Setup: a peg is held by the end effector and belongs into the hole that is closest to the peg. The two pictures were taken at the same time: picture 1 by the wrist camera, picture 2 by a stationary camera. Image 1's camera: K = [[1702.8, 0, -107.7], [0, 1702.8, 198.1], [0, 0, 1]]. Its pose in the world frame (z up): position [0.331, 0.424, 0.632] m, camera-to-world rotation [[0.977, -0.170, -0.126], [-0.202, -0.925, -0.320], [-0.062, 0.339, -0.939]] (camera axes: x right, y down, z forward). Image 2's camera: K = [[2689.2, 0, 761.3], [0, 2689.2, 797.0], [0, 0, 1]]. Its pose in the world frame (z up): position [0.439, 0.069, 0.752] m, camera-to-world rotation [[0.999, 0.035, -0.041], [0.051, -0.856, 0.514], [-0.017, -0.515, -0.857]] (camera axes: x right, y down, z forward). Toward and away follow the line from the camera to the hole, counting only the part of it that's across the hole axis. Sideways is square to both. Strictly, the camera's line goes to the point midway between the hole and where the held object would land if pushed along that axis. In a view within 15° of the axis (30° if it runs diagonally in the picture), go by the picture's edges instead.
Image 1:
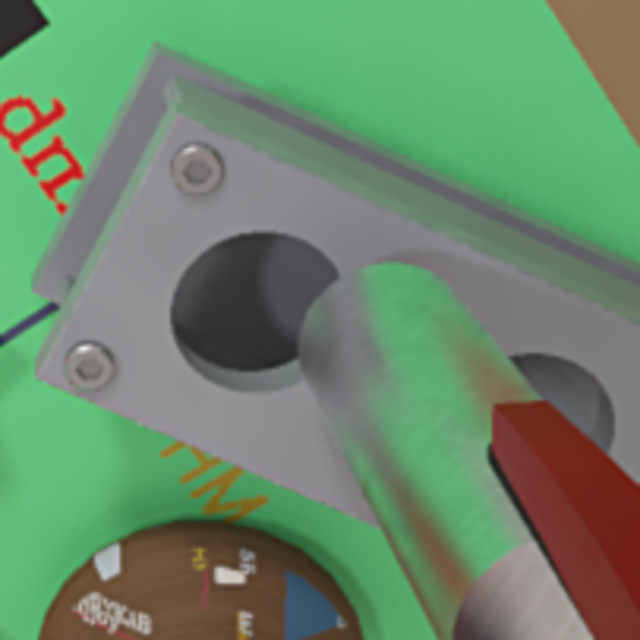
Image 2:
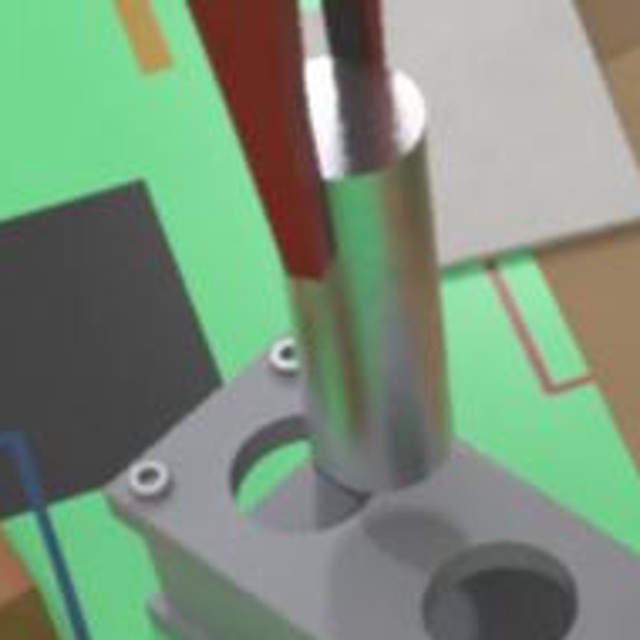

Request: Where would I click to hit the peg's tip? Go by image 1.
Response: (384, 343)

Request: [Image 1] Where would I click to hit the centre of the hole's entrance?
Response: (259, 313)

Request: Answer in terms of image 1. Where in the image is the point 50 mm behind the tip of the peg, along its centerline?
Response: (514, 545)

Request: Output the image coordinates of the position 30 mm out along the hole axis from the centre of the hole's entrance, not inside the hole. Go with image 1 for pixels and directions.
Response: (294, 415)

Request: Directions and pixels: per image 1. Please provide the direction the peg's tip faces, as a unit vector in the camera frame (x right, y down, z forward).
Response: [0.01, -0.32, 0.95]

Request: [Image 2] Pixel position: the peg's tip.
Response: (382, 435)

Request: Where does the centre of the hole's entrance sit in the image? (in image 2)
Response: (305, 472)

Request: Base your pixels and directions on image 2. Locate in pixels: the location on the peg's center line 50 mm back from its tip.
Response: (351, 203)

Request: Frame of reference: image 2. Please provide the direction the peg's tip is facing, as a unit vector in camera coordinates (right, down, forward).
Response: [-0.04, 0.52, 0.85]

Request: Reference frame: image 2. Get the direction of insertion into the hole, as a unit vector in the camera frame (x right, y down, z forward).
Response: [0.02, 0.52, 0.86]

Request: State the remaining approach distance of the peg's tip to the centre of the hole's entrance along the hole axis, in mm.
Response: 11.9 mm

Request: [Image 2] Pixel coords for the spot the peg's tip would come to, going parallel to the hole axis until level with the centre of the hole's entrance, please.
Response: (393, 483)

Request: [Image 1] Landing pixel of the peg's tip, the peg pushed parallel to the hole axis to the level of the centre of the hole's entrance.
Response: (365, 306)

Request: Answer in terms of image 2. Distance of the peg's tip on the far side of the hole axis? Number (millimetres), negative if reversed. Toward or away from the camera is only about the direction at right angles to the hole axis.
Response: -5.8

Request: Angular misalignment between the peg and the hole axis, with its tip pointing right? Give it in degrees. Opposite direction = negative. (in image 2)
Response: -3
